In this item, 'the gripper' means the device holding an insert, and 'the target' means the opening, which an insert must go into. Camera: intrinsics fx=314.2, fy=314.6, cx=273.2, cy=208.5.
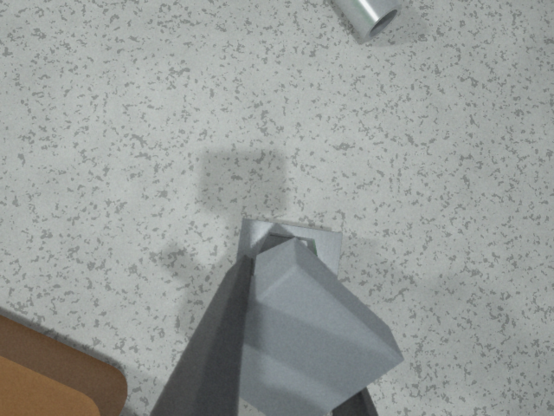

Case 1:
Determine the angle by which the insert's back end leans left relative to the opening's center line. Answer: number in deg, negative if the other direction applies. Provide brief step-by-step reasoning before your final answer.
Leading end at (289, 269)
50 mm back along its center line: (294, 353)
If it were straight, that would be at (310, 282)
The difference has a component of 14.0 px left
At about 3.22 px/mm, that's 14.0 / 3.22 = 4.3 mm
Its back end leans asin(4.3 / 50) = 5° that way, so its leading end points right
Answer: 5
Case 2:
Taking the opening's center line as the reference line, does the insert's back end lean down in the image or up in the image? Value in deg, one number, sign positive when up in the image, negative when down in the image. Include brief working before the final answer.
Leading end at (289, 269)
50 mm back along its center line: (294, 353)
If it were straight, that would be at (310, 282)
The difference has a component of 74.8 px down in the image
At about 3.36 px/mm, that's 74.8 / 3.36 = 22.3 mm
Its back end leans asin(22.3 / 50) = 26° that way, so its leading end points up in the image
Answer: -26
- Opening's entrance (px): (287, 267)
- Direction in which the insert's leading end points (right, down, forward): [0.02, -0.34, 0.94]
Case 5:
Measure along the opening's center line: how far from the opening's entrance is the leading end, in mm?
Hard to tell from nearly end-on: probably 4 to 20 mm. A look from the side would help.
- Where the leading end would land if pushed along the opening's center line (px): (287, 268)
